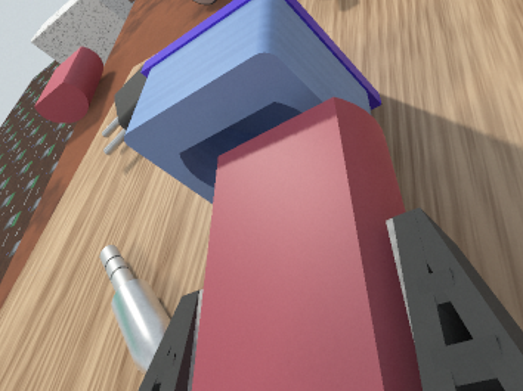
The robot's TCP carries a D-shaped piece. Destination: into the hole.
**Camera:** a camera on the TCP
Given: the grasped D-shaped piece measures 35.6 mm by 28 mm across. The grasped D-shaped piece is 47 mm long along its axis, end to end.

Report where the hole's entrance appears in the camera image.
[253, 152]
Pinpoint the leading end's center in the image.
[301, 154]
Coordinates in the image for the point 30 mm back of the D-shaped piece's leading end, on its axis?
[312, 308]
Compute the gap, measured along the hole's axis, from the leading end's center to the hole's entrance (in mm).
7.0 mm
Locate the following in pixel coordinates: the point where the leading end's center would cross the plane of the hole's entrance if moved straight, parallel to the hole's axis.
[300, 129]
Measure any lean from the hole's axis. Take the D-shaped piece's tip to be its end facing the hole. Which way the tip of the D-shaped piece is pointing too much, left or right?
It points too much to the left.
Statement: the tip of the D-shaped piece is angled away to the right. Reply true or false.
false
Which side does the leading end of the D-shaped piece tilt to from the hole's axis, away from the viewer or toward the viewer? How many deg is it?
0°
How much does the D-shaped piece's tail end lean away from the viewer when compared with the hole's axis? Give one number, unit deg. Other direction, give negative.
0
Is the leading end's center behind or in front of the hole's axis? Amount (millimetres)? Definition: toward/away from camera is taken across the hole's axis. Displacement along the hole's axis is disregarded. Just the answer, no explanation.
In front, 9.0 mm
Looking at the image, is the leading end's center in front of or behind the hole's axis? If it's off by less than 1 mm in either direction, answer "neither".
In front
